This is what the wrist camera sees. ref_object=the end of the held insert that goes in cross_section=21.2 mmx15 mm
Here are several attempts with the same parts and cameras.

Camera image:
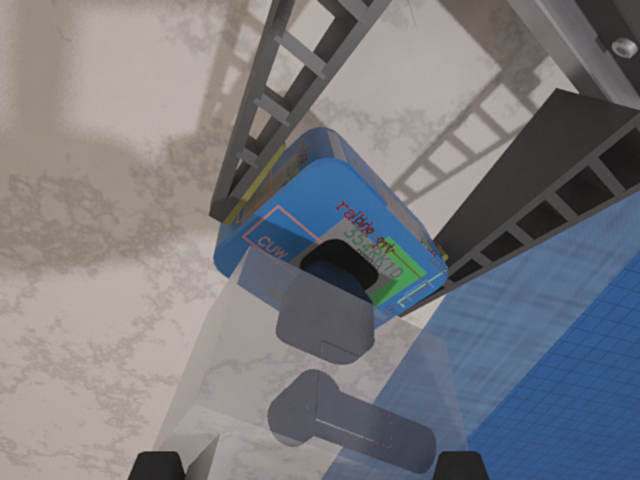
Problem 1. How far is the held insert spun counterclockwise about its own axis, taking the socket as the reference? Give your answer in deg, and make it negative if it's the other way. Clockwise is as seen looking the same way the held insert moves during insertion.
+17
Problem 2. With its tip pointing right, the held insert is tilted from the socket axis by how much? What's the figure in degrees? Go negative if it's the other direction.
+10
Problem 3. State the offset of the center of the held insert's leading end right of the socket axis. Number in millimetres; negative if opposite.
-2.9
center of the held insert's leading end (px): (329, 277)

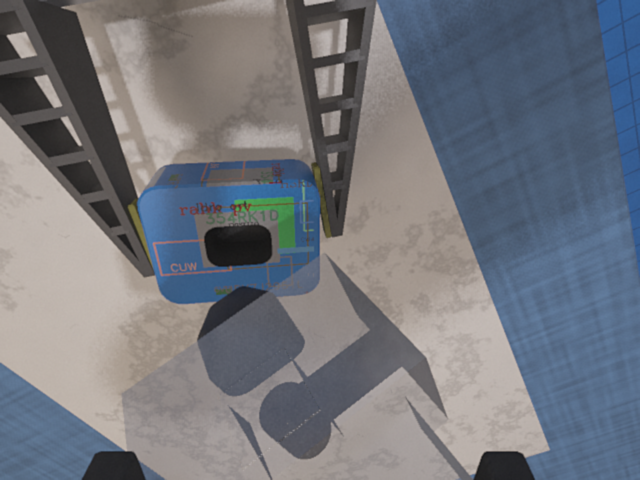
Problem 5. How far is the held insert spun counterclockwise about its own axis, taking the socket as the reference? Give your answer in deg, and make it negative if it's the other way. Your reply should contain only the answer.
+24
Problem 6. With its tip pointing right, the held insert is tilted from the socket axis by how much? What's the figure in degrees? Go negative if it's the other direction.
-20
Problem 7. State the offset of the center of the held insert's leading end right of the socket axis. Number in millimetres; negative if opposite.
+0.1
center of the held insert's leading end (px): (233, 306)

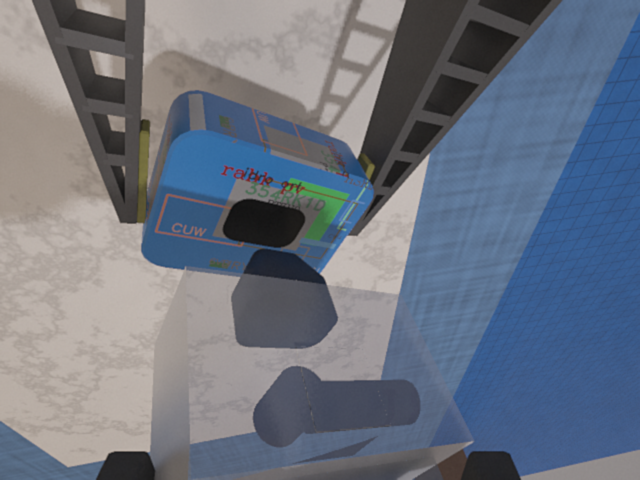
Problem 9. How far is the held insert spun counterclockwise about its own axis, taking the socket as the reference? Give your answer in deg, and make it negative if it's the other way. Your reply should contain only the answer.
0
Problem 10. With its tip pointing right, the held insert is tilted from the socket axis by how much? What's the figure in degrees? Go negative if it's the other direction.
0
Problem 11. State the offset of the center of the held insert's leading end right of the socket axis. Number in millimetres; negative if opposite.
-0.2
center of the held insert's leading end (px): (273, 262)

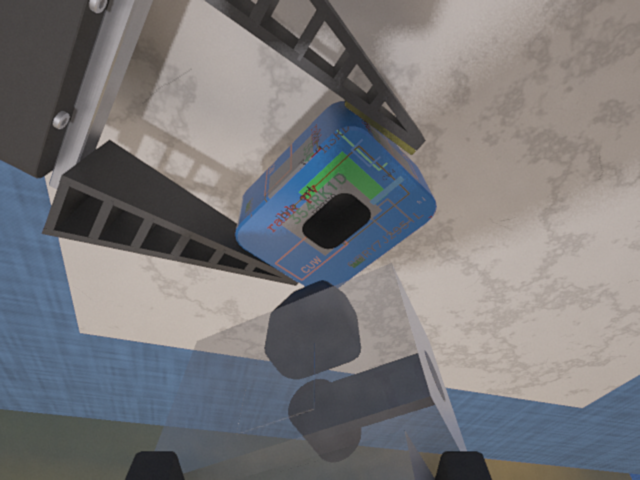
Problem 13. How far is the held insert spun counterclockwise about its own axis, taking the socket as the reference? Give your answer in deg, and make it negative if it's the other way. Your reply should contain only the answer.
-19
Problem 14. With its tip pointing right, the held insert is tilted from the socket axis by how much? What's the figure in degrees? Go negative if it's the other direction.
+2
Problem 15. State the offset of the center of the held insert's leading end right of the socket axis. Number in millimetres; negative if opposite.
-8.8
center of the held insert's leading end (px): (313, 297)

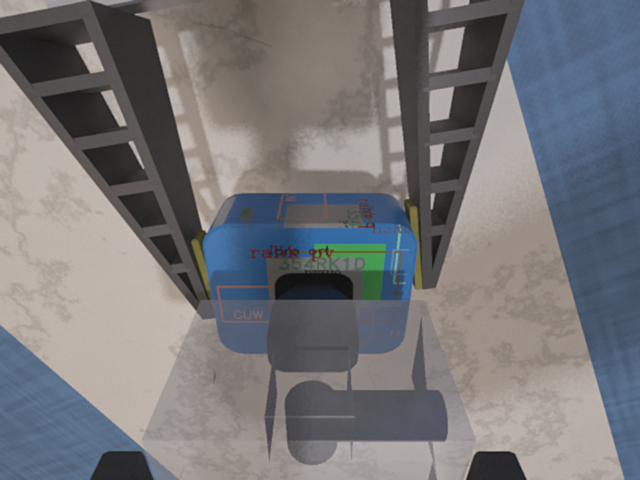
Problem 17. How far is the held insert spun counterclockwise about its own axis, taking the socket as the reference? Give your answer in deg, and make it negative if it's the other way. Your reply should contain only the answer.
0
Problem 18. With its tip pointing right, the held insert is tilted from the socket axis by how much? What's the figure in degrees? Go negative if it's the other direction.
0
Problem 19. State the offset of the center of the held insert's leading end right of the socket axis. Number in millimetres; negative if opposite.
0.0
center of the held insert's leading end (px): (314, 297)
